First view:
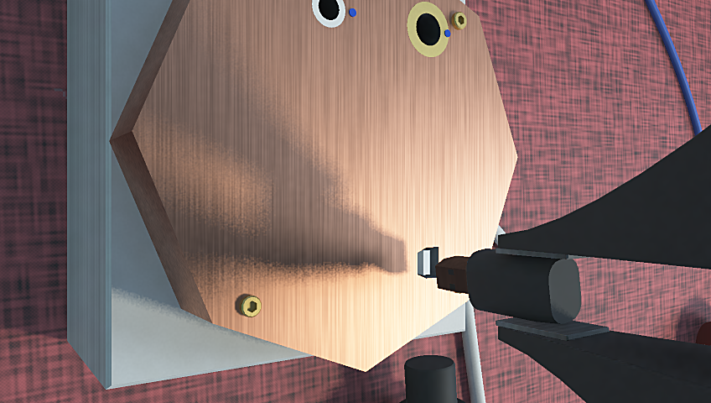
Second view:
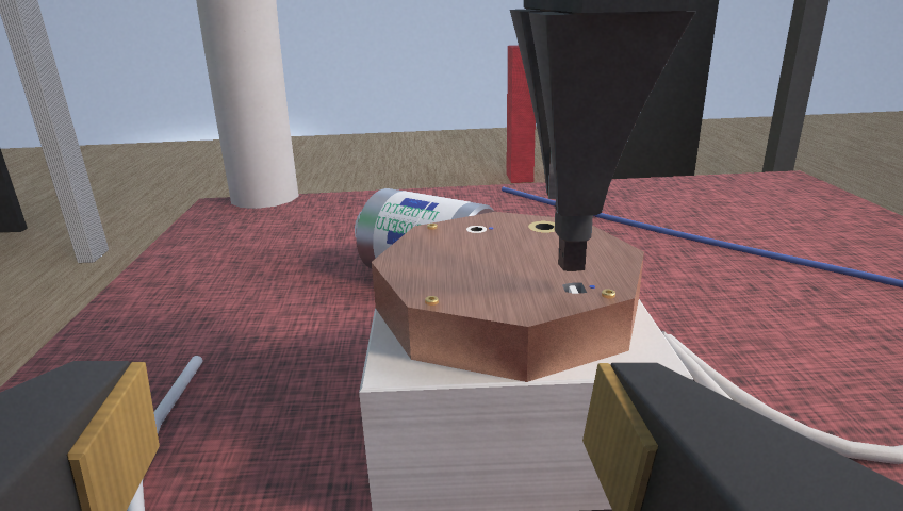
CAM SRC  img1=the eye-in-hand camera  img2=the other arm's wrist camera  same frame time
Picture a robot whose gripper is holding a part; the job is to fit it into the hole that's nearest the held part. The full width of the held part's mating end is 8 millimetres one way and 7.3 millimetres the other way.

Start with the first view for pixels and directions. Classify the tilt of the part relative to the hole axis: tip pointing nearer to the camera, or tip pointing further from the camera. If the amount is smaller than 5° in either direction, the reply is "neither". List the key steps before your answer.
If it were straight, the part would be seen about 43° from end-on
It's seen about 43° from end-on
Its rear end leans 43 - 43 = 0°
So: neither
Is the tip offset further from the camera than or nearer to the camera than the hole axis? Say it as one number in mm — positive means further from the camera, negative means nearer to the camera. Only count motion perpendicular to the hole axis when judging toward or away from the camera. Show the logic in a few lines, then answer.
The first view: tip at (446, 273), hole at (428, 262)
The second view: tip at (570, 266), hole at (574, 288)
Let g be the gap along the axis, d the offset away from the first view's camera, and s the offset downward in the first view
s ≈ 2.2 mm
In the first view it looks 4.8 mm out along the axis: 0.66 g + 0.75 d - 0.01 s = 4.8
In the second view it looks -1.6 mm across the axis (right is positive): 1.0 d + 0.09 s = -1.6
Solving: g = 9.3 mm, d = -1.8 mm
So: -1.8
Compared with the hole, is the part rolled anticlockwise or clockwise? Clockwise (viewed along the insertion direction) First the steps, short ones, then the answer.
Across its tip, its midline runs from (444, 258) to (448, 289)
Matched to the hole, that would run from (446, 257) to (446, 290)
So it's rolled about 8° anticlockwise
So: Anticlockwise
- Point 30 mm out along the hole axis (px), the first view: (518, 273)
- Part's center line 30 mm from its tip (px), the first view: (546, 288)
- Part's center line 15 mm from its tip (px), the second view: (573, 226)
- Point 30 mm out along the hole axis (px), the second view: (579, 208)
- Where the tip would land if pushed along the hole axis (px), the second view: (569, 290)
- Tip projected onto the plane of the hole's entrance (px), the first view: (422, 270)
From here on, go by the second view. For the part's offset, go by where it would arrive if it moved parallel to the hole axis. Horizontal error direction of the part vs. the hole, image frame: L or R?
L
